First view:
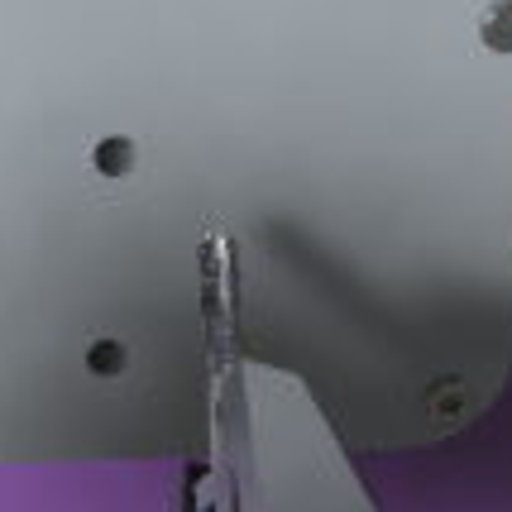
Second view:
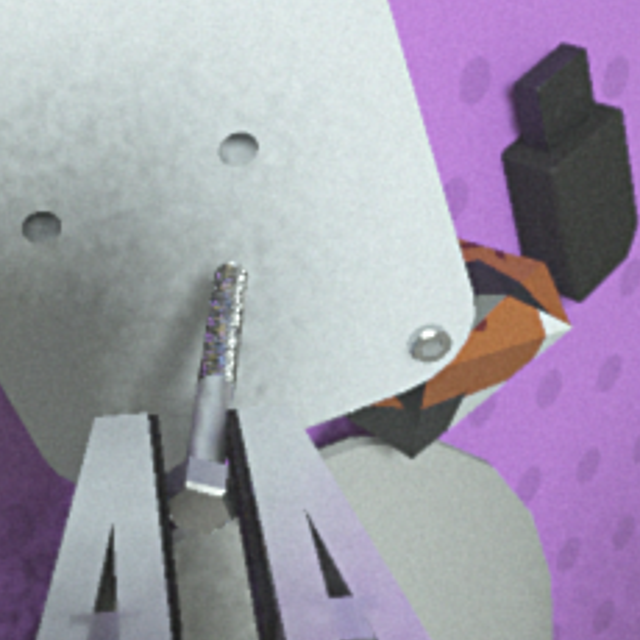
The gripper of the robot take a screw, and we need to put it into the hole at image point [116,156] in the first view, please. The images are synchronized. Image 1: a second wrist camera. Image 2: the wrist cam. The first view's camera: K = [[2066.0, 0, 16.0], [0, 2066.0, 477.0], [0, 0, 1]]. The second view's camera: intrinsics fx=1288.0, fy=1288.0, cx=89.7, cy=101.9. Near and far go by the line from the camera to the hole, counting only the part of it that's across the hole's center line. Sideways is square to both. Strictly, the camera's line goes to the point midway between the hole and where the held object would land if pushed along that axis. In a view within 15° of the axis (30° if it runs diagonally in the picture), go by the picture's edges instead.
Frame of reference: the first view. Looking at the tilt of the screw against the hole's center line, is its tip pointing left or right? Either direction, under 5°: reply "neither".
Right
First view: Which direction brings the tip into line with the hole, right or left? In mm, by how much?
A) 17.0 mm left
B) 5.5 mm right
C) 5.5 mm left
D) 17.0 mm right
C
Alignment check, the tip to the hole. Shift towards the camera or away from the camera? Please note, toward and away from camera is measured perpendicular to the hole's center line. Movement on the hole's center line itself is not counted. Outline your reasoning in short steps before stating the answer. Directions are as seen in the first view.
The first view: tip at (217, 246), hole at (116, 156)
The second view: tip at (231, 275), hole at (238, 149)
Let g be the gap along the axis, d the offset away from the first view's camera, and s the offset to the right in the first view
s ≈ 5.5 mm
In the first view it looks 8.8 mm out along the axis: 0.46 g + 0.89 d - 0.03 s = 8.8
In the second view it looks -4.8 mm across the axis (right is positive): -0.96 d + 0.28 s = -4.8
Solving: g = 6.7 mm, d = 6.6 mm
Final answer: Towards
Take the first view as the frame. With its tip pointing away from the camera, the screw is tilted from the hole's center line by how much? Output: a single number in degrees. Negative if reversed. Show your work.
If it were straight, the screw would be seen about 31° from end-on
It's seen about 46° from end-on
Its back end leans 46 - 31 = 15° away from the camera, so its tip points towards the camera
Final answer: -15
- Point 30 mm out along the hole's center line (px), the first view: (169, 357)
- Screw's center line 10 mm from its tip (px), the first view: (223, 343)
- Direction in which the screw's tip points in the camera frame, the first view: [0.01, -0.79, 0.61]
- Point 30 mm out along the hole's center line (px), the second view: (340, 384)
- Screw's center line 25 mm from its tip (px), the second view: (199, 500)
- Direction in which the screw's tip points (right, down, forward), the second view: [0.18, -0.52, 0.84]
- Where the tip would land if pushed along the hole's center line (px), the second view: (214, 229)
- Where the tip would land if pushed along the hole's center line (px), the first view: (204, 206)
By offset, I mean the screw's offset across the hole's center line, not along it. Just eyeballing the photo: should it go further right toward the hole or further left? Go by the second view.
It should go further right.
